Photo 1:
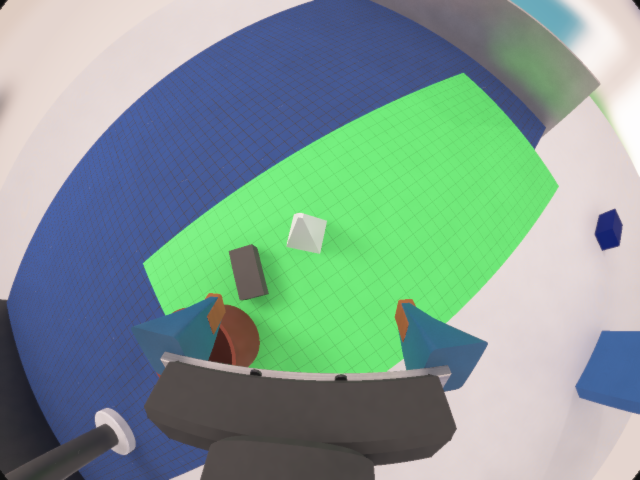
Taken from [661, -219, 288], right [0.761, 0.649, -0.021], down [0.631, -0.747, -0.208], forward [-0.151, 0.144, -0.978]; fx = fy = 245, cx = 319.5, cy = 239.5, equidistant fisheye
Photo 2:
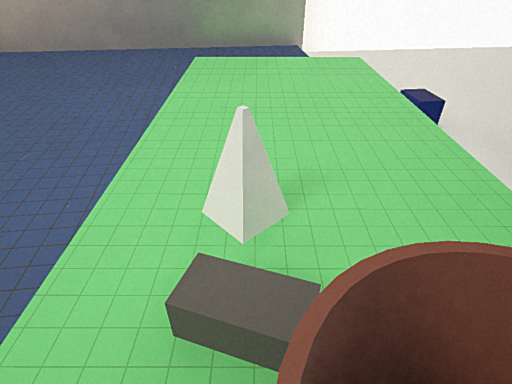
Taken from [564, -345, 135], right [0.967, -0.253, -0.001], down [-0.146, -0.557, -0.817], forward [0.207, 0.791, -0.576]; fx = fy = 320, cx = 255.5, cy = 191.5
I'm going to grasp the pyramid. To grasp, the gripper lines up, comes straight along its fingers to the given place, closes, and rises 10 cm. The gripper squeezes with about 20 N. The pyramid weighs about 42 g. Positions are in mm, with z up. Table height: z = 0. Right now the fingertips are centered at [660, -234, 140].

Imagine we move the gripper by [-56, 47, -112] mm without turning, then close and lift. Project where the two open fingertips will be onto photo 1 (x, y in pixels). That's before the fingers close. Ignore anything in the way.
[257, 233] and [353, 235]

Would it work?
Yes.
